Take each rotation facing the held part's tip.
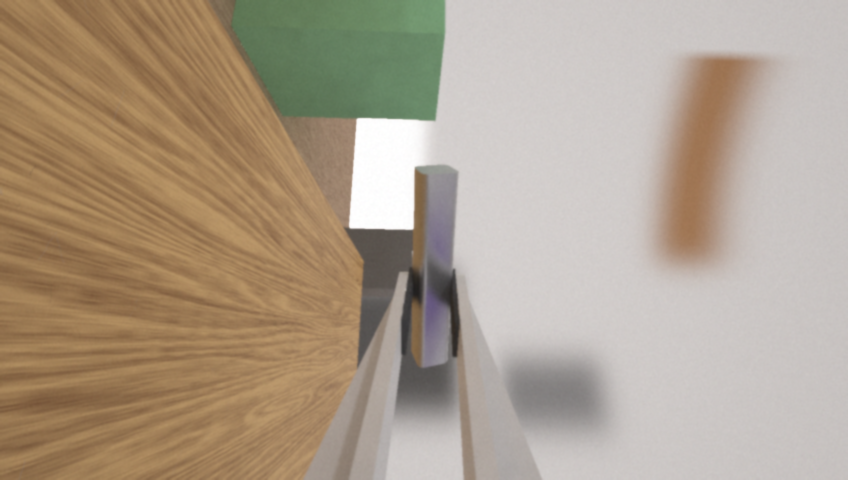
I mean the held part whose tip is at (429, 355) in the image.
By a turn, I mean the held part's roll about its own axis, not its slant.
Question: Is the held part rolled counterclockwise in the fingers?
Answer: No
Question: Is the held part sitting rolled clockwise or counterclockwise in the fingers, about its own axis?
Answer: Clockwise
